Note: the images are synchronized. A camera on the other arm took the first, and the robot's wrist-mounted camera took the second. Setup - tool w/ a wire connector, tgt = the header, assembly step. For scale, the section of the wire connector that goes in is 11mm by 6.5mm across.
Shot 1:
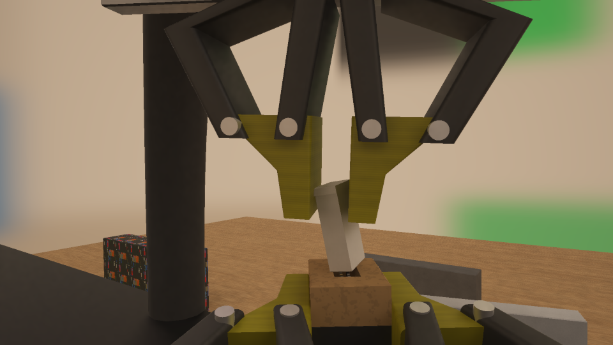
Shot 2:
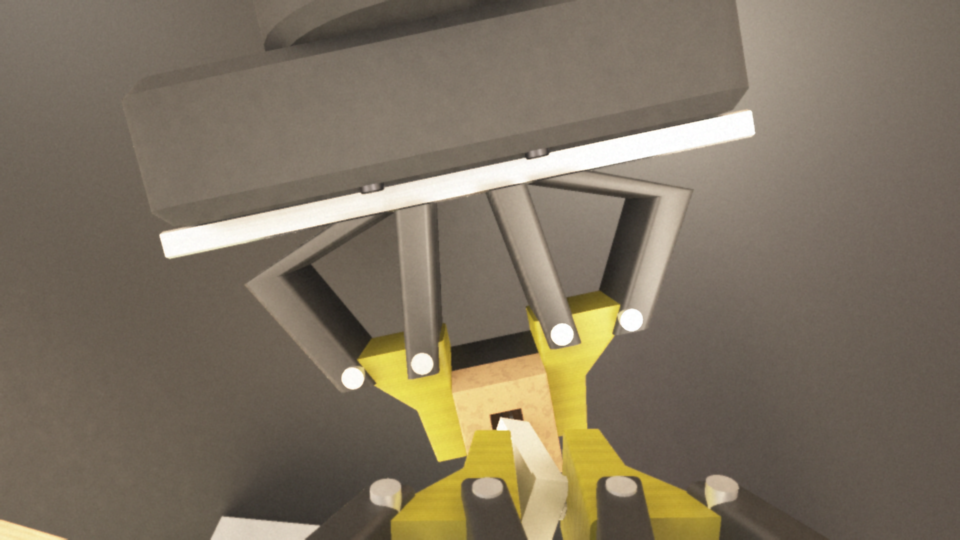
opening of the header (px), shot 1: (345, 270)
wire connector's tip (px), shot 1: (348, 265)
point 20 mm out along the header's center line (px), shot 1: (344, 199)
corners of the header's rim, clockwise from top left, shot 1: (330, 264), (354, 264), (361, 276), (334, 277)
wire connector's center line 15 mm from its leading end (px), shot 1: (338, 213)
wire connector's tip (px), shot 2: (507, 442)
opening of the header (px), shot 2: (510, 434)
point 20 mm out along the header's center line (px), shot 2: (521, 494)
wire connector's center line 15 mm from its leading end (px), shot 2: (528, 483)
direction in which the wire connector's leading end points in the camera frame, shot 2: [-0.24, -0.26, 0.94]
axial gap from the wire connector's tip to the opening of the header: 1 mm
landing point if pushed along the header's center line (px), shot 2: (506, 439)
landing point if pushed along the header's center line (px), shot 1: (348, 269)
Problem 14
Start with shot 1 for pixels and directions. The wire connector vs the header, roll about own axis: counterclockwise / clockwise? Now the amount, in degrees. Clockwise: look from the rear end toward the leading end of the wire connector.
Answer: 28° clockwise
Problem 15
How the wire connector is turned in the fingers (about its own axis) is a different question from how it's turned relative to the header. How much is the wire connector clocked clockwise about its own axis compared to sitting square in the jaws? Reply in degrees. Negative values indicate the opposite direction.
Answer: 17
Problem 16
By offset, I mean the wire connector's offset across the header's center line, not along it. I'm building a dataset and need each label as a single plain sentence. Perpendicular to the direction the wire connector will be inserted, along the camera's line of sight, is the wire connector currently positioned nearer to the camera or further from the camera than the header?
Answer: It is positioned further from the camera.
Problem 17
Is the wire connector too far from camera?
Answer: Yes
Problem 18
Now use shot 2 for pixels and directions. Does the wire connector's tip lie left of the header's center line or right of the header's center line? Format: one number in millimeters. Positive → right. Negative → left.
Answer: -1
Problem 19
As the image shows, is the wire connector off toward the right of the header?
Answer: No
